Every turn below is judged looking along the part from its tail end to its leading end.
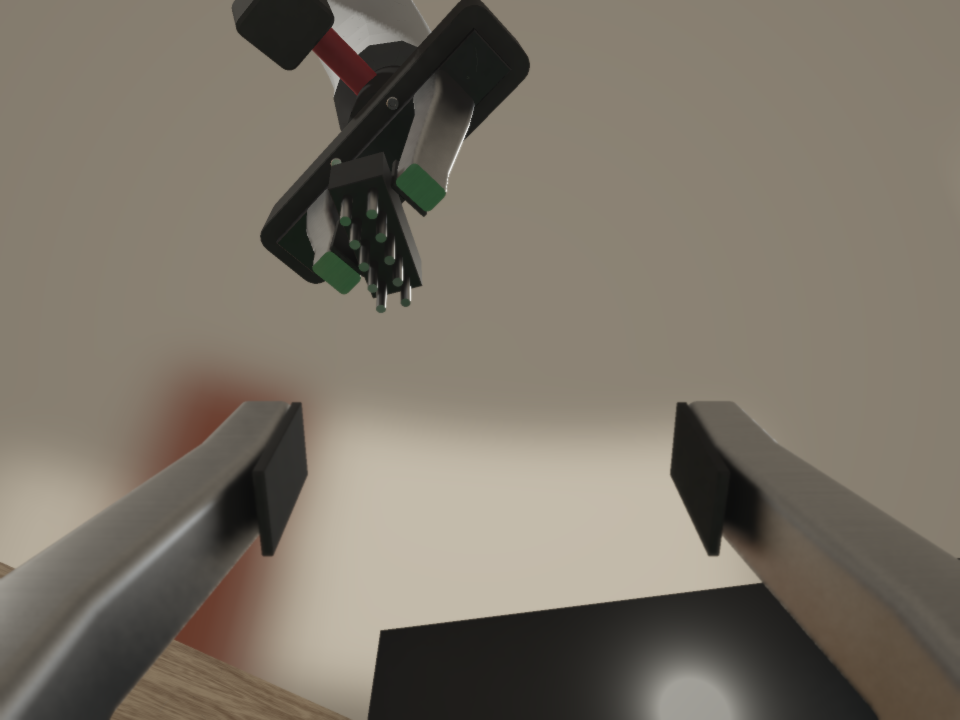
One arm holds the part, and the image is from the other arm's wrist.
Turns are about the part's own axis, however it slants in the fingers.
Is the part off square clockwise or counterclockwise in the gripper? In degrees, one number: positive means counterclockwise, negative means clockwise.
30
